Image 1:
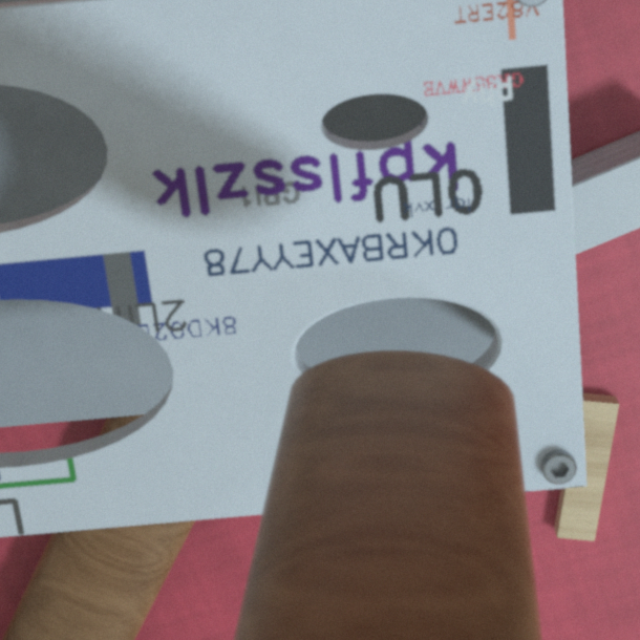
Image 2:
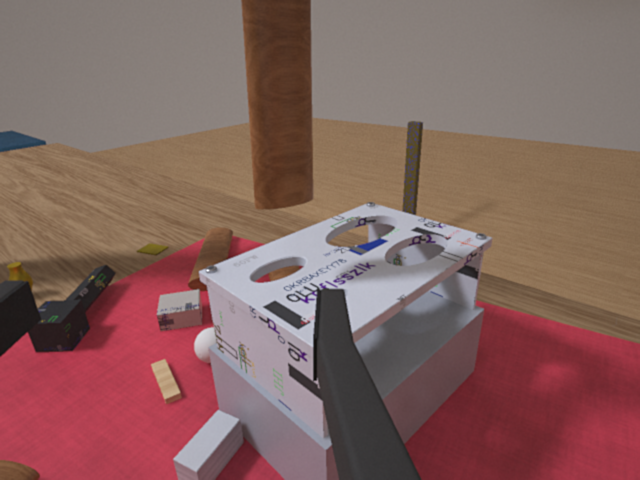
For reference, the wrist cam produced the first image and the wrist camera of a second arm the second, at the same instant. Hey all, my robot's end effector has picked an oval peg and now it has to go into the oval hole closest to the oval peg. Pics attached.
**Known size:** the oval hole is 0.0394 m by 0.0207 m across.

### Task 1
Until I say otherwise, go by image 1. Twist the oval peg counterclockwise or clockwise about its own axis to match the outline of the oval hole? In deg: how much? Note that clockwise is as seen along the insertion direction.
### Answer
Counterclockwise, 6°

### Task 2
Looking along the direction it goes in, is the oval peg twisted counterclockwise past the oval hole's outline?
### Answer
No.

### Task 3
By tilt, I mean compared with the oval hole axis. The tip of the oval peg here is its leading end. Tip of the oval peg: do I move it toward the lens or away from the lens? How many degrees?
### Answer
Away from the lens, 2°

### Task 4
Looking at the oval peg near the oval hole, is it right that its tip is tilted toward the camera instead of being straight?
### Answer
Yes

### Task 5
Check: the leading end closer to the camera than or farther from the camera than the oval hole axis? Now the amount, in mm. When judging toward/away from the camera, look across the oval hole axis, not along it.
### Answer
Closer, 10.0 mm

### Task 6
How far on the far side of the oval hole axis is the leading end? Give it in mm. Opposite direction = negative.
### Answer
-10.0

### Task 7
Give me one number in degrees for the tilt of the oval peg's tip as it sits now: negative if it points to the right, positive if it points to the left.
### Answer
-4°

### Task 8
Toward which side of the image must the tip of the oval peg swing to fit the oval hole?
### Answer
Left
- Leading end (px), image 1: (401, 399)
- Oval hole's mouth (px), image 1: (396, 350)
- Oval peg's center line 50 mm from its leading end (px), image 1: (391, 585)
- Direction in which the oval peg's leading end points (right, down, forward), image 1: [0.06, -0.35, 0.94]
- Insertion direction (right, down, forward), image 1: [0.00, -0.31, 0.95]
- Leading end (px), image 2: (285, 202)
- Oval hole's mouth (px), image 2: (279, 268)
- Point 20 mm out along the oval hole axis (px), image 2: (277, 238)
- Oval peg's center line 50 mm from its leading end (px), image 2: (281, 104)
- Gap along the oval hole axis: 44.1 mm
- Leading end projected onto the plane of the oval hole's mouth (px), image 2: (289, 274)
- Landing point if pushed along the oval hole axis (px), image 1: (393, 301)
